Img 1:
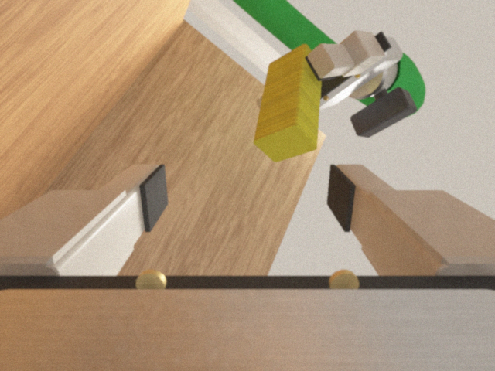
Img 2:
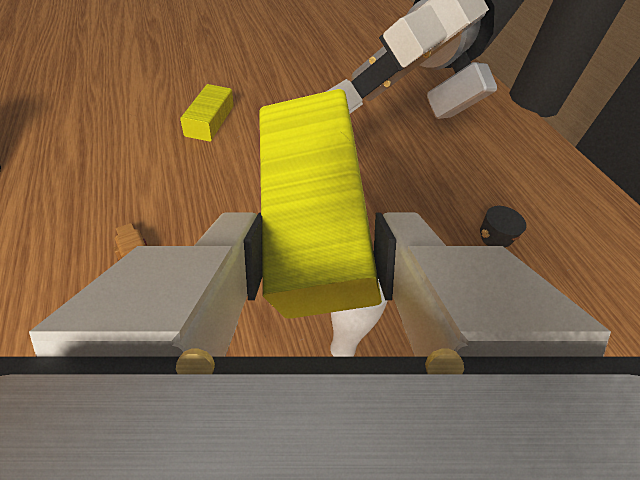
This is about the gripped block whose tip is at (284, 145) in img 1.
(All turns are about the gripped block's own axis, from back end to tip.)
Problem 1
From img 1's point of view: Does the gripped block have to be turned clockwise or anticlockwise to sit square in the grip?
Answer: anticlockwise
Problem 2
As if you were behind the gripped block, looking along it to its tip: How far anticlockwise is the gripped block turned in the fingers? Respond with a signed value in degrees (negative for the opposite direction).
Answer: +12
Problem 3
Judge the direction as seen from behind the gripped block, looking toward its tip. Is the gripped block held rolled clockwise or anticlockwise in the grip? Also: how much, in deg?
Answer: anticlockwise, 12°
